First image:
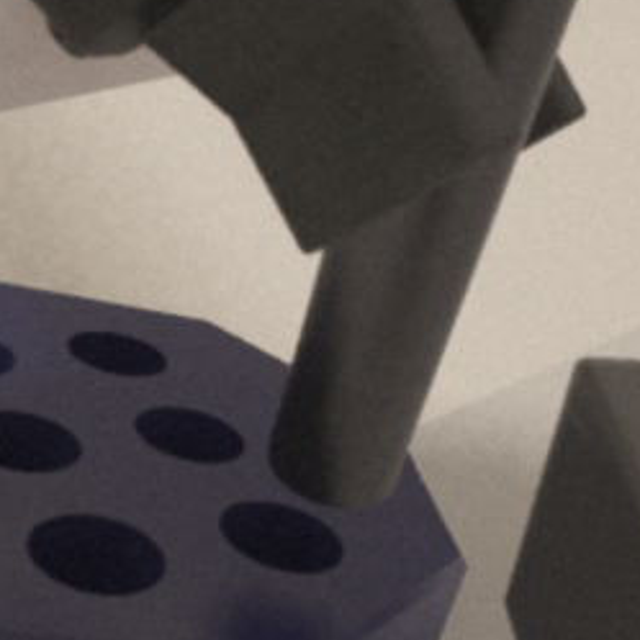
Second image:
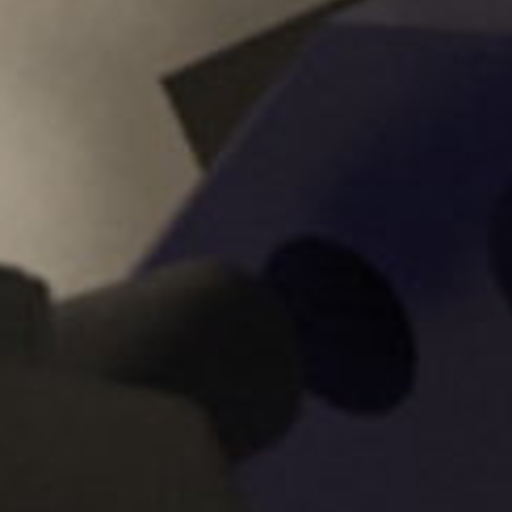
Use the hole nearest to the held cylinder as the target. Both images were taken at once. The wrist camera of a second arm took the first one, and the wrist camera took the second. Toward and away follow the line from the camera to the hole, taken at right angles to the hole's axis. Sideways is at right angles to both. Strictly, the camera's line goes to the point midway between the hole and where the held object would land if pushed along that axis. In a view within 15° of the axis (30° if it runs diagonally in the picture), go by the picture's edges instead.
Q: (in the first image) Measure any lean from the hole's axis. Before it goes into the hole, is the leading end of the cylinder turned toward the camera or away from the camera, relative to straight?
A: away
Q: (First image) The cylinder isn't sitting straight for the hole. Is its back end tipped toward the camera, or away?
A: Toward
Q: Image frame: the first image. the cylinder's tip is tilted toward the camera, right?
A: no
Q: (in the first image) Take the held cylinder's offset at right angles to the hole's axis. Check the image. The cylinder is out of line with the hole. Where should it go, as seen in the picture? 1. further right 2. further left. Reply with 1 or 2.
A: 2
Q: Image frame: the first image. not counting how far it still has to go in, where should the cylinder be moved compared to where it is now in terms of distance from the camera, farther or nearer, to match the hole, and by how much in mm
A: farther, 1 mm
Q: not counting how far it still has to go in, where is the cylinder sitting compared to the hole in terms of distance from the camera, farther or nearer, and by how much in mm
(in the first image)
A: nearer, 1 mm
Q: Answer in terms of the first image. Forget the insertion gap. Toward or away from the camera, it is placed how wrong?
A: Too much toward the camera
